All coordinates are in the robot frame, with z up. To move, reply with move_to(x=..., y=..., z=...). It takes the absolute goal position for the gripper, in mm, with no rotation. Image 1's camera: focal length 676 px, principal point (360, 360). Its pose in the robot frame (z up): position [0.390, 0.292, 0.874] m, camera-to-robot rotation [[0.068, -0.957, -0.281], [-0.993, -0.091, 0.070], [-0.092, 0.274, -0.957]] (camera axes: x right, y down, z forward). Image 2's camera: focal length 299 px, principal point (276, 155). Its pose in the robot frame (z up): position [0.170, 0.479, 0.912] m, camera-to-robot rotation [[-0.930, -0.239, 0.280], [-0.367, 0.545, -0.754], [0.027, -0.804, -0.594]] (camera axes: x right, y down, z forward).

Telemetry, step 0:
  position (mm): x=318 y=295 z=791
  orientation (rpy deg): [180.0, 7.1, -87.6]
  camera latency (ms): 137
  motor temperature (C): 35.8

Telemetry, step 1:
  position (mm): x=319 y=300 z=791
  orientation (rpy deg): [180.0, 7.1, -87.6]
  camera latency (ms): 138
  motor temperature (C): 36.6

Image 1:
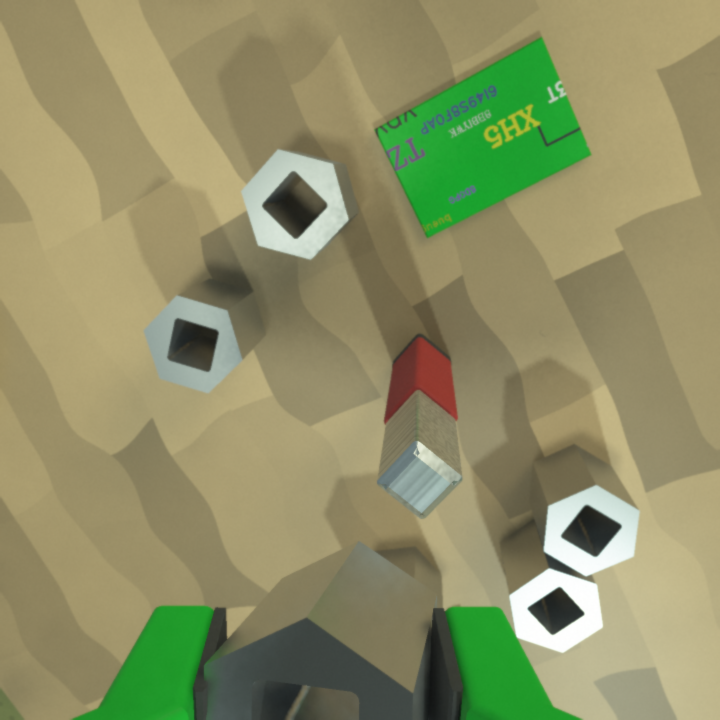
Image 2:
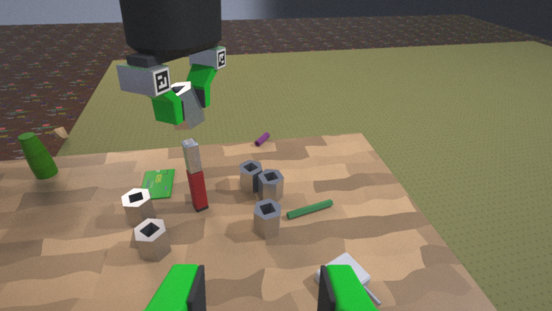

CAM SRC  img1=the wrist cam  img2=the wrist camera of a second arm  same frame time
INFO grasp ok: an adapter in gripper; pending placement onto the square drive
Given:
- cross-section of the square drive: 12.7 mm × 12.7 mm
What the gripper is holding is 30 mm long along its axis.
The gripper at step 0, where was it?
x=318 y=295 z=791
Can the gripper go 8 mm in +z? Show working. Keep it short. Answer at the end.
Now at x=319 y=300 z=791
Move by x=0 y=0 z=8
x: 319 + 0 = 319
y: 300 + 0 = 300
z: 791 + 8 = 799
Answer: move_to(x=319, y=300, z=799)
